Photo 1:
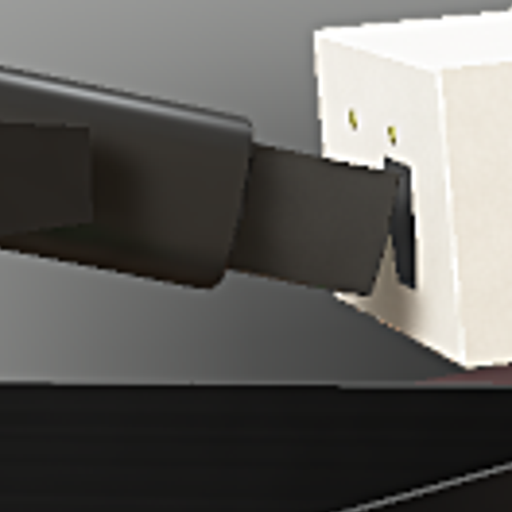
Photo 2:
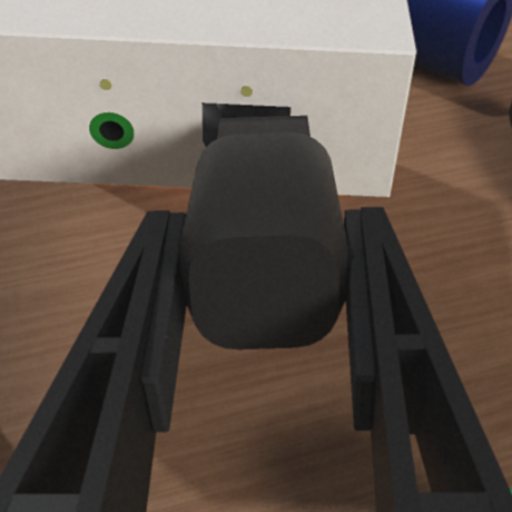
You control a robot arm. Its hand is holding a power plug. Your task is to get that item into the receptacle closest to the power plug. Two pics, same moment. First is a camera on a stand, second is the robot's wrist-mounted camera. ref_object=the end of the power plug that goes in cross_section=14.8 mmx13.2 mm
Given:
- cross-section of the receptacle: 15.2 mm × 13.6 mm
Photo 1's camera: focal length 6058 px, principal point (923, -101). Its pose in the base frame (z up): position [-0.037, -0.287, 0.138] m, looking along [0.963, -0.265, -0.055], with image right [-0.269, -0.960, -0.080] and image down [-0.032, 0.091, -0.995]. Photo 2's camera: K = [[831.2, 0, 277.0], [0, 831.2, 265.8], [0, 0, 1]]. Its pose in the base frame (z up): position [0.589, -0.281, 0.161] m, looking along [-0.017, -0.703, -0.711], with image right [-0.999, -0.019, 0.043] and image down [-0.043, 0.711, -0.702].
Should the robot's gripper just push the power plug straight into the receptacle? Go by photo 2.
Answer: No. Swing the power plug's tail end 17.7° away from the camera, pivoting on its tip. Roll it 4.4° clockwise, as seen from its tail end. Move the power plug 3.6 mm left. Then slide it straight in.
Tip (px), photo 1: (373, 234)
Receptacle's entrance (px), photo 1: (401, 223)
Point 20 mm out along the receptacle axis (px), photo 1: (214, 243)
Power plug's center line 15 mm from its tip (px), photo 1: (235, 206)
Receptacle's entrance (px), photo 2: (245, 137)
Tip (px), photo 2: (265, 153)
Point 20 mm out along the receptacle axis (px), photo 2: (240, 213)
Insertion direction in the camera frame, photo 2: [0.02, -0.71, 0.70]
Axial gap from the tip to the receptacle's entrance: 3.7 mm
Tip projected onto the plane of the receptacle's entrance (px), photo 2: (266, 140)
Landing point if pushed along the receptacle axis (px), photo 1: (408, 230)
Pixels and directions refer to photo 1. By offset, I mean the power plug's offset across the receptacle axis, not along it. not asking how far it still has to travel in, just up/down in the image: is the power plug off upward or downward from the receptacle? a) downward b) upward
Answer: a
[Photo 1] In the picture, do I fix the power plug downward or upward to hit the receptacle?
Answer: Fix it upward in the picture.
